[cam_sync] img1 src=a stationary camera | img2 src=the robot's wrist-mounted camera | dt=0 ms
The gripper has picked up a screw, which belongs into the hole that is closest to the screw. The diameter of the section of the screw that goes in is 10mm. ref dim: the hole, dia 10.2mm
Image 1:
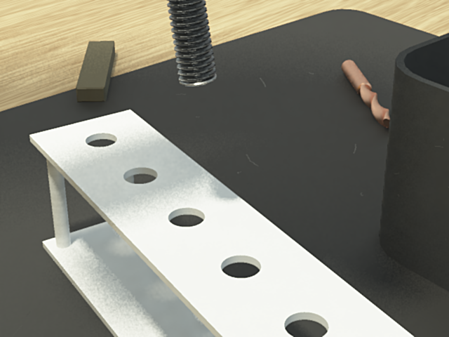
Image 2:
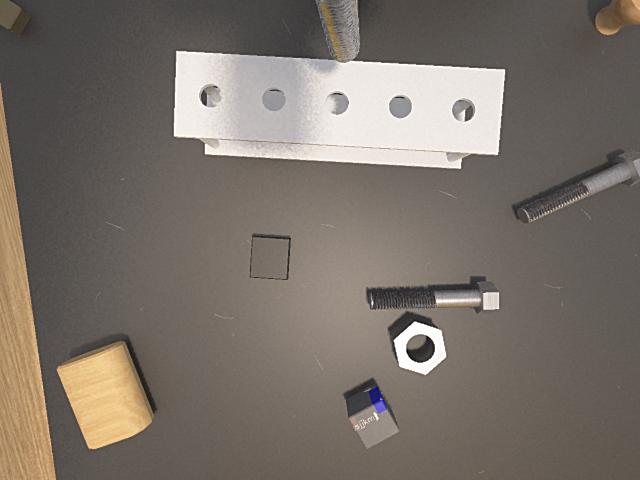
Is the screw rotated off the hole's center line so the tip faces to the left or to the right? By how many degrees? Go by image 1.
7° right

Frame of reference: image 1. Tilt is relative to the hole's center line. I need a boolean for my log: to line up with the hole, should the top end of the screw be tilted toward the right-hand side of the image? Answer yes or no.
yes

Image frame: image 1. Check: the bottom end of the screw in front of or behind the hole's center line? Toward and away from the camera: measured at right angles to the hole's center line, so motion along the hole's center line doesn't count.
Behind

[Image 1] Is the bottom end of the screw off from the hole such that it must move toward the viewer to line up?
Yes

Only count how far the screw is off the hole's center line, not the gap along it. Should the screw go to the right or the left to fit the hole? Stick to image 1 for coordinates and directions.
It should go to the left.

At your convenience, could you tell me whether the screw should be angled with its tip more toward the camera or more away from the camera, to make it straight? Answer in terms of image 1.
Away
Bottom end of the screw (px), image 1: x=198, y=80
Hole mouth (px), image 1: x=186, y=217
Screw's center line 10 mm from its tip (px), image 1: x=192, y=42
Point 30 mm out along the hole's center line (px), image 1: x=183, y=118
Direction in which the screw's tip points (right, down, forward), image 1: [0.13, 0.90, 0.41]
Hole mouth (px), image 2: x=337, y=102
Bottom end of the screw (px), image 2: x=344, y=47
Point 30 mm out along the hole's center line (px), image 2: x=341, y=74
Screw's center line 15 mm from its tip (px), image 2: x=340, y=25
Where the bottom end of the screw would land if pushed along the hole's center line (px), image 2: x=338, y=92
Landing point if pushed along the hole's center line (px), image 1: x=200, y=213
